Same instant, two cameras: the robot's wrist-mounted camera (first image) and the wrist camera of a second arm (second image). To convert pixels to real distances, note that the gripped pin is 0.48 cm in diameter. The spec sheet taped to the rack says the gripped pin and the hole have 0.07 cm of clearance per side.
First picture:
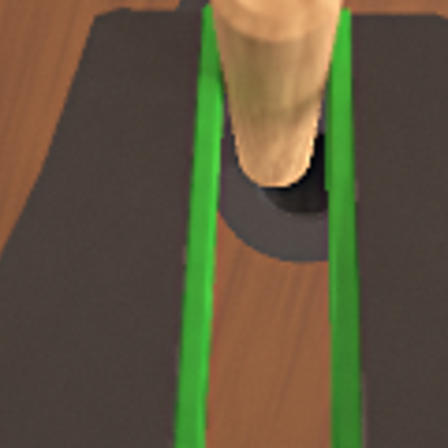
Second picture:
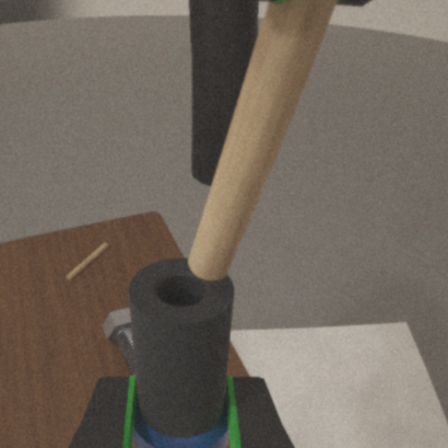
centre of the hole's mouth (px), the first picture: x=304, y=174
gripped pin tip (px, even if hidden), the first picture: x=274, y=153
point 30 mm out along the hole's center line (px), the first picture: x=313, y=305
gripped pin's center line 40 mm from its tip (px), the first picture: x=275, y=44
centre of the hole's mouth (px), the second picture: x=181, y=287
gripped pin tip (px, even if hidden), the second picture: x=207, y=267
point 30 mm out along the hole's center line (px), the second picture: x=181, y=31
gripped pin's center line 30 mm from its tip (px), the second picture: x=294, y=24
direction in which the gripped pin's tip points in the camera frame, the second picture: [-0.19, 0.65, 0.74]
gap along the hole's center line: 3.6 mm
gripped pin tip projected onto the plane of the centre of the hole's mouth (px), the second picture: x=206, y=291
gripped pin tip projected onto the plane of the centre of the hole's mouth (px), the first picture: x=274, y=142
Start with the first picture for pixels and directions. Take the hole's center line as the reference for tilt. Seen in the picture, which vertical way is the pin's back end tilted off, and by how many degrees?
Up, 19°
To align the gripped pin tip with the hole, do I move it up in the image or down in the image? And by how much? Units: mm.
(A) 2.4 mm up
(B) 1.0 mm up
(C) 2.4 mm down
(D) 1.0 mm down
C
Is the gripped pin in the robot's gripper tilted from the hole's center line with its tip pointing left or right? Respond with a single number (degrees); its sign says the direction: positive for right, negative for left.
0
